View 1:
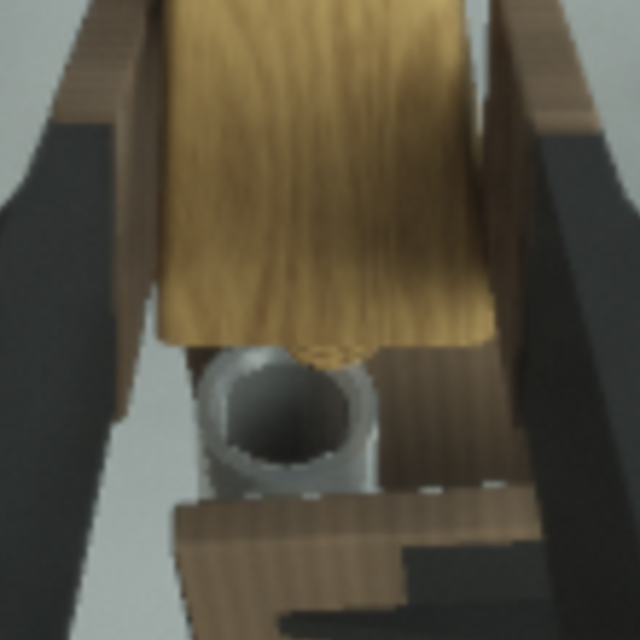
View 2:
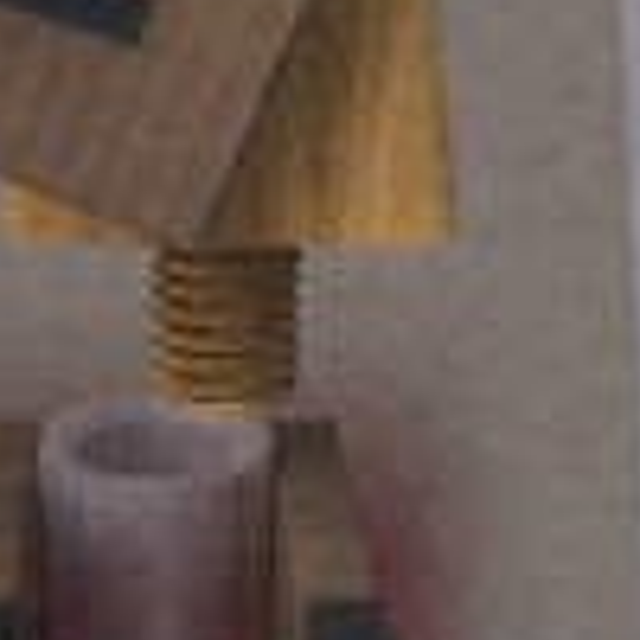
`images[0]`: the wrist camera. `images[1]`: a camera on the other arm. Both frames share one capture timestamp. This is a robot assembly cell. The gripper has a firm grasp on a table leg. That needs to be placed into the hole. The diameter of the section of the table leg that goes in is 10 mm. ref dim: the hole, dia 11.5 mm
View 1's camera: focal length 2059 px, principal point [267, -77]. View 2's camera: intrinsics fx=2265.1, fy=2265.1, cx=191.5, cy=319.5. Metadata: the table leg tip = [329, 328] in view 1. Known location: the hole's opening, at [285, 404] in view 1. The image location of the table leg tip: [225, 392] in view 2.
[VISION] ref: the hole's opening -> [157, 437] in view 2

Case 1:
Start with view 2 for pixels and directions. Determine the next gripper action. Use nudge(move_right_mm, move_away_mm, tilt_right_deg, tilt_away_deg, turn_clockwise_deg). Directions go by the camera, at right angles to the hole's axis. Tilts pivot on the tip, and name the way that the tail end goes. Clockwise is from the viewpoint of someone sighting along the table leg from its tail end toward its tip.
nudge(-4.6, 3.8, 0, -3, 0)
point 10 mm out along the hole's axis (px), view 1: [285, 329]
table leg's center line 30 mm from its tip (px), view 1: [318, 78]
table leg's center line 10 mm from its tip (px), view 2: [226, 247]
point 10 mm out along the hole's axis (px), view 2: [157, 300]
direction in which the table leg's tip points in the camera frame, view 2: [-0.01, 0.95, 0.30]
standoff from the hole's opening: 4.9 mm
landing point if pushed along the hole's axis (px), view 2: [224, 460]
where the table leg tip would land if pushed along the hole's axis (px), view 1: [329, 364]

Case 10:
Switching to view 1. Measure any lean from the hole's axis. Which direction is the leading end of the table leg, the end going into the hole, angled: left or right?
right

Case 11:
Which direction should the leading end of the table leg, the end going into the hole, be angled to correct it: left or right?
left
